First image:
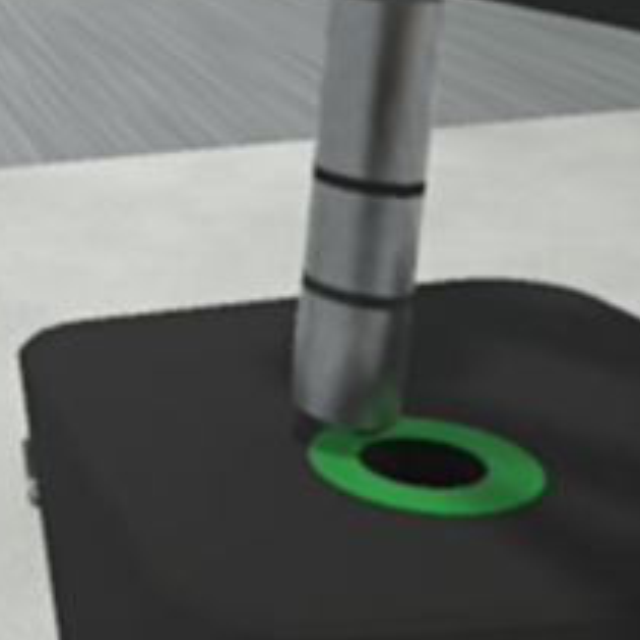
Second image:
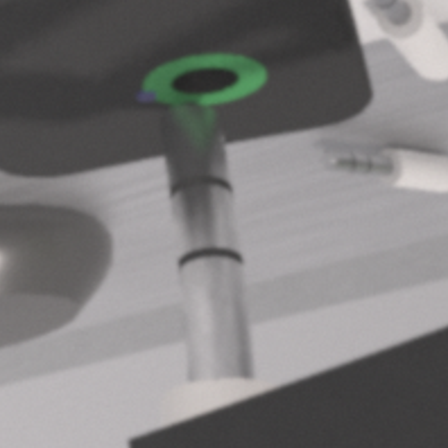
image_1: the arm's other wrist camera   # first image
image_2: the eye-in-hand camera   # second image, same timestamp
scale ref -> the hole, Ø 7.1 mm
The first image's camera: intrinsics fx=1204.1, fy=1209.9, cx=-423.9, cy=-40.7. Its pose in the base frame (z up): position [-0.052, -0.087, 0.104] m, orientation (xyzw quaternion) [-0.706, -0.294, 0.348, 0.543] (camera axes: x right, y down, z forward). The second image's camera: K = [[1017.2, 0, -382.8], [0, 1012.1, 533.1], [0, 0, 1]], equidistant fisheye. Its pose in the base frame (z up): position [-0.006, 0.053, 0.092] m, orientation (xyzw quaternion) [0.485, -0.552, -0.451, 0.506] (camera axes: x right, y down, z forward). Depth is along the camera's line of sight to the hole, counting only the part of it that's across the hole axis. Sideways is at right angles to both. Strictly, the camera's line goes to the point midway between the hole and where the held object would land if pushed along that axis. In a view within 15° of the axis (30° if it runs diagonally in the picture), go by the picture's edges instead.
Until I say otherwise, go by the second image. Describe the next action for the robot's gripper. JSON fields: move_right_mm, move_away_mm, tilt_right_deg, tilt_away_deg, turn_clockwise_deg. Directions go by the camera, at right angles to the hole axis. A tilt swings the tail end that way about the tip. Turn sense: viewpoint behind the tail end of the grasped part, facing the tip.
{"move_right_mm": 2.3, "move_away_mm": -3.8, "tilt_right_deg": 0, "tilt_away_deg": 11, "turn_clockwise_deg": 0}
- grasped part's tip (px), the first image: [342, 420]
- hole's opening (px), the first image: [421, 462]
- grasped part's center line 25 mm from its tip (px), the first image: [380, 57]
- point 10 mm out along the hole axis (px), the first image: [401, 313]
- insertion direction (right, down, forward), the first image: [0.16, 0.99, 0.05]
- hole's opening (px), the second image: [204, 81]
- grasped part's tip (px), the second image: [188, 113]
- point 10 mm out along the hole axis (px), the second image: [222, 177]
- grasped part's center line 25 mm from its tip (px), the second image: [219, 346]
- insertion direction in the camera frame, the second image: [-0.04, -1.00, -0.01]
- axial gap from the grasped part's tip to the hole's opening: 1.7 mm
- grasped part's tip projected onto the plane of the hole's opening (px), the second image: [185, 97]
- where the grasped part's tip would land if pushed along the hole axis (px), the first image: [345, 445]
